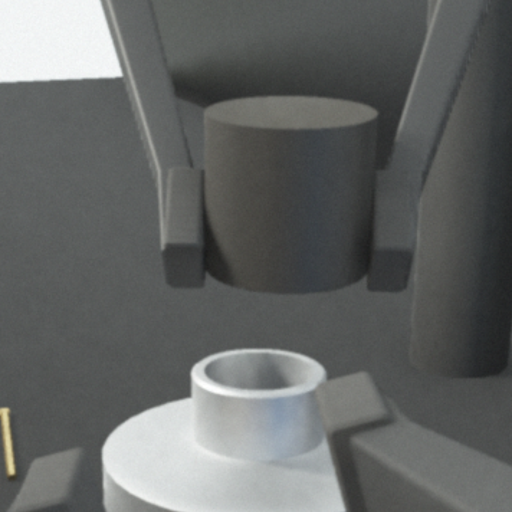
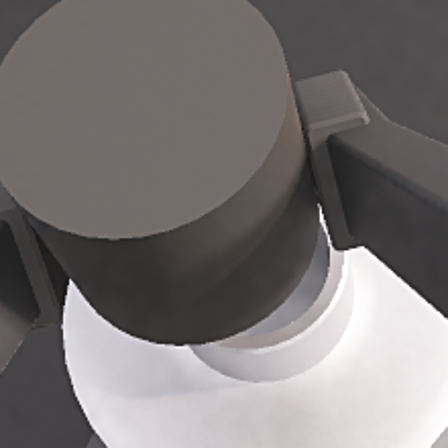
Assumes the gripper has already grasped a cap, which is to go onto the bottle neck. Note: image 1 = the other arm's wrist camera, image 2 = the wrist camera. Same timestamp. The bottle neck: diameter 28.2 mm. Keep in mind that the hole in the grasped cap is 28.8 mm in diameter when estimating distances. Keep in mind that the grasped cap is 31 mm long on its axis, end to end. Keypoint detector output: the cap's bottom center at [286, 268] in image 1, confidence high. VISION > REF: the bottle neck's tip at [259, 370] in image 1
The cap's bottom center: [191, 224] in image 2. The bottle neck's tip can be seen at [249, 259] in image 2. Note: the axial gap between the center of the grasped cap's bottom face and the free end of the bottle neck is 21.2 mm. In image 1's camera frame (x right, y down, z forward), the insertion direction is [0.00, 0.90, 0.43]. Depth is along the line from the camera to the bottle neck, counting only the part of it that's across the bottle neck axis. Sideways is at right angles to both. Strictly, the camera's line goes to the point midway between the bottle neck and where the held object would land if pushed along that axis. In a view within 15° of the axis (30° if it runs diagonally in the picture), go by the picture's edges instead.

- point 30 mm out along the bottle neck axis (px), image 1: [261, 227]
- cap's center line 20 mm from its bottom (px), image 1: [289, 168]
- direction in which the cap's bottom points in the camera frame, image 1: [0.00, 0.89, 0.46]
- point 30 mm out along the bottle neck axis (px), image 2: [213, 166]
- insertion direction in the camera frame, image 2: [0.20, 0.44, 0.88]
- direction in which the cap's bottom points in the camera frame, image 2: [0.21, 0.47, 0.86]
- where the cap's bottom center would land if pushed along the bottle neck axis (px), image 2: [219, 284]
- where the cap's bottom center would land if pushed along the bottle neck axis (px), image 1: [283, 366]
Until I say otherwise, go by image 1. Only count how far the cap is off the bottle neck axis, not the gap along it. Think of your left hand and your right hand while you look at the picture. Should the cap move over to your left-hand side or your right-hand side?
It should move over to the left-hand side.
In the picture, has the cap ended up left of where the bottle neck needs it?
No
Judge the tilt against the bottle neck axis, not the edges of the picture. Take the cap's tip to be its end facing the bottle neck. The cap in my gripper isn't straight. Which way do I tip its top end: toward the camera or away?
Away from the camera.
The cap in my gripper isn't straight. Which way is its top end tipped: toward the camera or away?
Toward the camera.
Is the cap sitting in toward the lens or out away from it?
out
